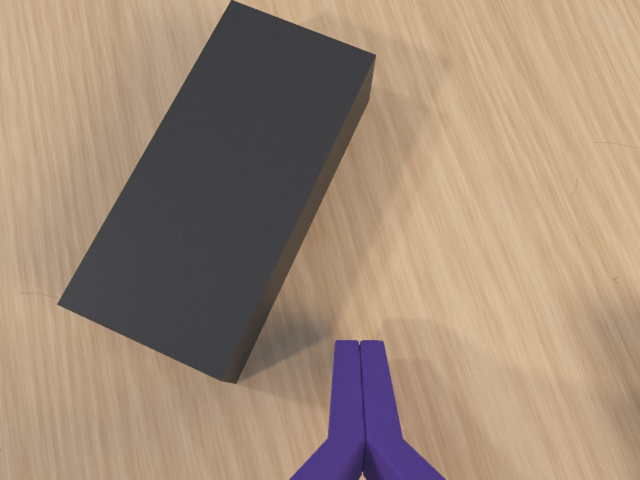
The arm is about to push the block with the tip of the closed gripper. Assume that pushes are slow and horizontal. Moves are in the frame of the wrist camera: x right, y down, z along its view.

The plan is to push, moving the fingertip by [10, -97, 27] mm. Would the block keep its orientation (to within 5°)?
Yes.
